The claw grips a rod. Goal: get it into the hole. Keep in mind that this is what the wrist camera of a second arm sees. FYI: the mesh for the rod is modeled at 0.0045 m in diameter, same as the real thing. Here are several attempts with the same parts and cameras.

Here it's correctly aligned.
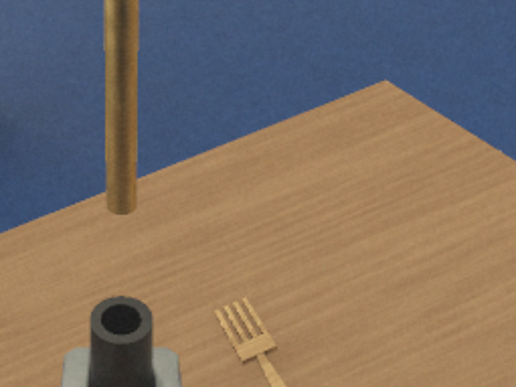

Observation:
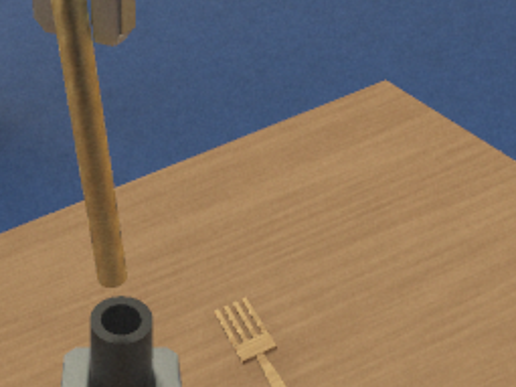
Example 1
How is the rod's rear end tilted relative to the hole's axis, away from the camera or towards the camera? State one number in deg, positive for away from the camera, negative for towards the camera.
0
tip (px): (112, 277)
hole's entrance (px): (121, 318)

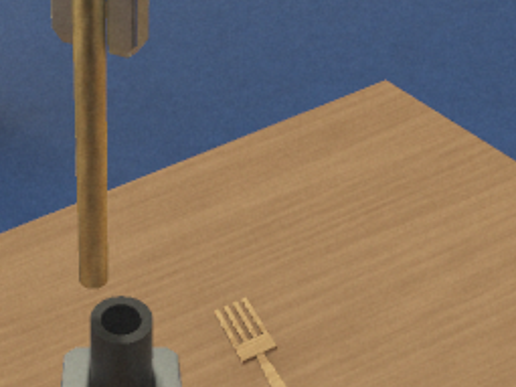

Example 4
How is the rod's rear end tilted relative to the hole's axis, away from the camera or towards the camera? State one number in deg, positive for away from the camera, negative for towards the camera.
0
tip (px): (93, 278)
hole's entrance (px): (121, 318)

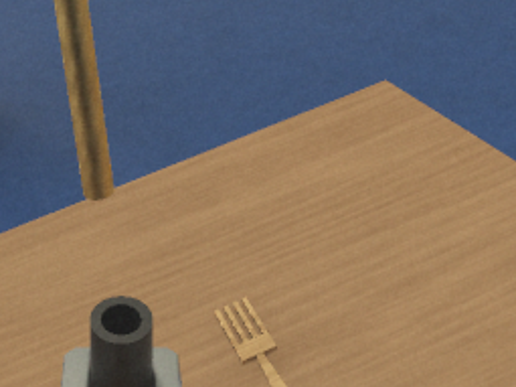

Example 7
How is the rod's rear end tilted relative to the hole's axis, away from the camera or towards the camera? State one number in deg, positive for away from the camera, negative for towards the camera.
+5
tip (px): (98, 191)
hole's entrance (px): (121, 318)

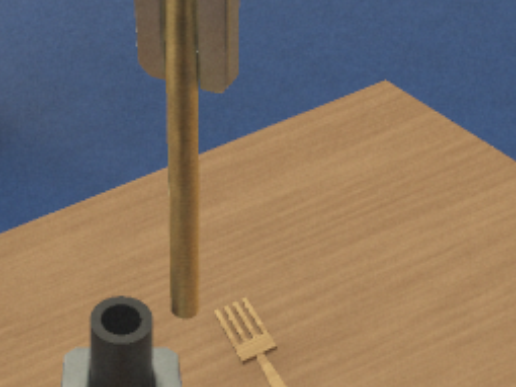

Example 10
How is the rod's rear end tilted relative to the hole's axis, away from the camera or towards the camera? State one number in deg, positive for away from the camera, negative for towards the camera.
+1
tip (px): (184, 308)
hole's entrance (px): (121, 318)

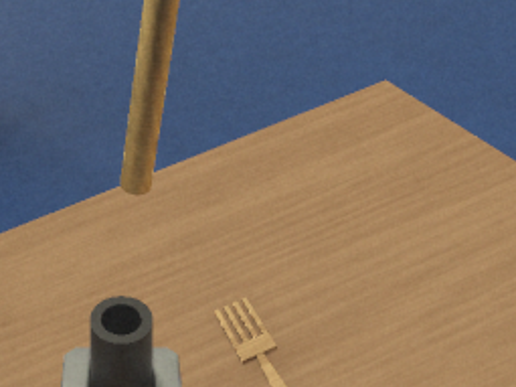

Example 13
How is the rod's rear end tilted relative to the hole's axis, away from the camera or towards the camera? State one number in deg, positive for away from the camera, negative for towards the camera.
-3
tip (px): (135, 185)
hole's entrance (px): (121, 318)
